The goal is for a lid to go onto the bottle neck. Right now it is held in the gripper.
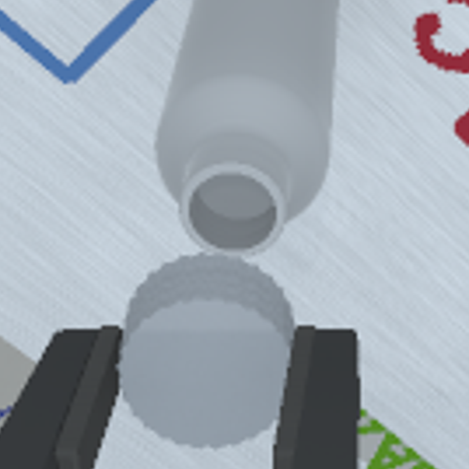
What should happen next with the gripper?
Tilt the lid's rear end 3 deg left, pivoting on its leading end. Shift the lid 2 mm farther from the camera. Then guide it straight on.
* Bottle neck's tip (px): (232, 212)
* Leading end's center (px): (210, 327)
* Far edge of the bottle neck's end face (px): (224, 258)
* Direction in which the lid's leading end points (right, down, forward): [-0.11, -0.50, 0.86]
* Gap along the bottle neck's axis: 34 mm
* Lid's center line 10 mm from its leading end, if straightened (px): (202, 372)
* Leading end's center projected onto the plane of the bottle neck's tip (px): (232, 200)
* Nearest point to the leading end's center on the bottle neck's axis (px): (211, 340)
